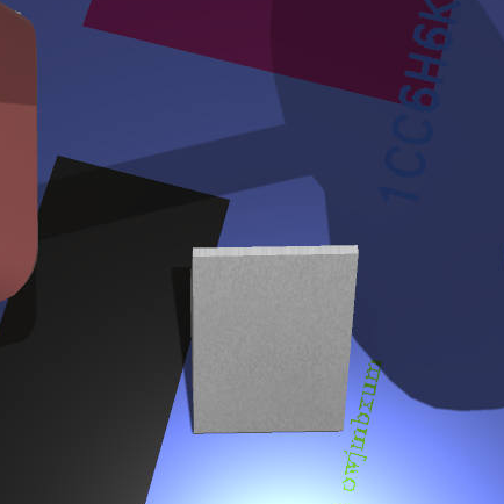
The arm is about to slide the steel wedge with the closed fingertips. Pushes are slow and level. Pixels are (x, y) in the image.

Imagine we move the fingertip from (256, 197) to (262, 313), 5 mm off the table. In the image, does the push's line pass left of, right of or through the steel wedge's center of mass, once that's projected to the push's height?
Through it

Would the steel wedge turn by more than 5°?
No
